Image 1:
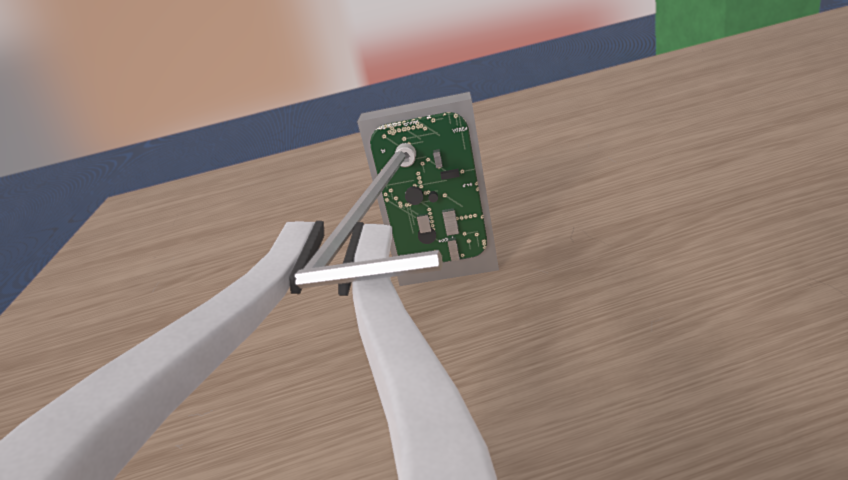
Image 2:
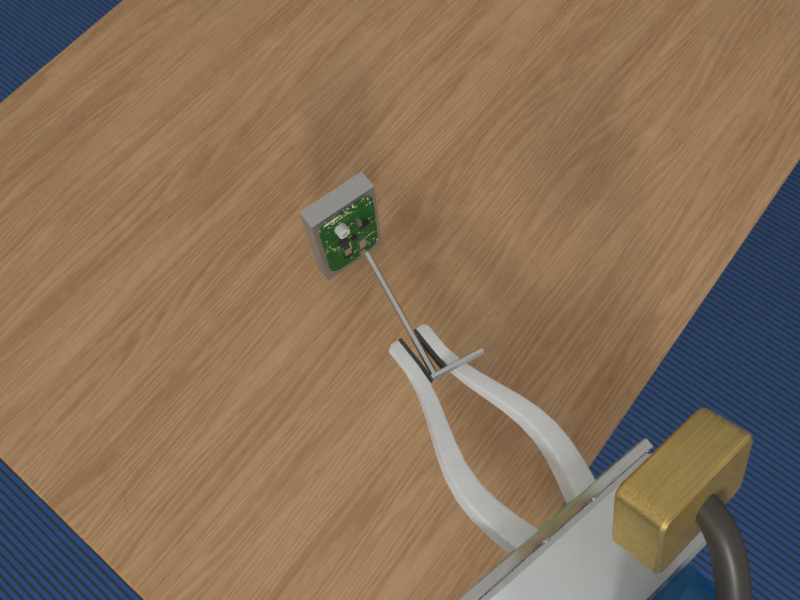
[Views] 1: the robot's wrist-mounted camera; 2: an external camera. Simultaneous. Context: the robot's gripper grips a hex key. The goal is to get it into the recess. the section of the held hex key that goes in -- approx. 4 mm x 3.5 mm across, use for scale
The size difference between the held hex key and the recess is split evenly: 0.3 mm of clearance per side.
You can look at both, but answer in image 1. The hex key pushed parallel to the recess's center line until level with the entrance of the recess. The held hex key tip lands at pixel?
(403, 138)

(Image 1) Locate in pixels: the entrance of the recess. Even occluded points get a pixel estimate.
(404, 157)

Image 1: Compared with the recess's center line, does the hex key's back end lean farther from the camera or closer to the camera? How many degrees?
farther, 2°

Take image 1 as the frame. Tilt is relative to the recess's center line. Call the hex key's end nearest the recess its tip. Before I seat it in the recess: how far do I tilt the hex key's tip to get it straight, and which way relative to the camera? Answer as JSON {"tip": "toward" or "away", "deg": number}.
{"tip": "away", "deg": 2}

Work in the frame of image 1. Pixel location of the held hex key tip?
(400, 156)

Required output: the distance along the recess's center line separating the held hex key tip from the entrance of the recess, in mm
21.2 mm

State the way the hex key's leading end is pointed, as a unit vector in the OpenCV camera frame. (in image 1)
[0.21, -0.44, 0.87]

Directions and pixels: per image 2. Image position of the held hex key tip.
(366, 253)

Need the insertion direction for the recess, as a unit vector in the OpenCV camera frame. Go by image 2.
[-0.60, -0.73, 0.32]

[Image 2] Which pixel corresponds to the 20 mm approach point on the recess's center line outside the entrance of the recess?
(364, 258)

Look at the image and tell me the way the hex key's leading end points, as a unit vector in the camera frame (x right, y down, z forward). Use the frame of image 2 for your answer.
[-0.46, -0.81, 0.37]

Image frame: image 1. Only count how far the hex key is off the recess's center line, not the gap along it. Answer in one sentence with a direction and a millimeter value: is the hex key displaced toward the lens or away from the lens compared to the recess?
It is displaced 7.2 mm toward the lens.

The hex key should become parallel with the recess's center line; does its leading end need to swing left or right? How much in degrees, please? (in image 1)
left, 10°

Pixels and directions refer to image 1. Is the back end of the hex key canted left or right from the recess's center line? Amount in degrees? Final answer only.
left, 10°

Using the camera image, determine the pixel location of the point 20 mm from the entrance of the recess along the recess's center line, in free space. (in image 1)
(401, 174)

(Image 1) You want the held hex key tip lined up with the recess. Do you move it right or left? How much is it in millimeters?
right, 1.7 mm

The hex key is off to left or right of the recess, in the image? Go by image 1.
Left

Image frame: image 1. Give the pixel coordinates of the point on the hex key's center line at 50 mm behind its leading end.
(356, 213)

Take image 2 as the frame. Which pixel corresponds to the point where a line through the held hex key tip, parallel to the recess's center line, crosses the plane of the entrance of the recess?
(345, 227)

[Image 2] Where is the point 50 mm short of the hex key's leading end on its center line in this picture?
(405, 323)

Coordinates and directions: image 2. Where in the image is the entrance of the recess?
(345, 234)

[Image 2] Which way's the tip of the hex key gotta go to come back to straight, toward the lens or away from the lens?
Toward
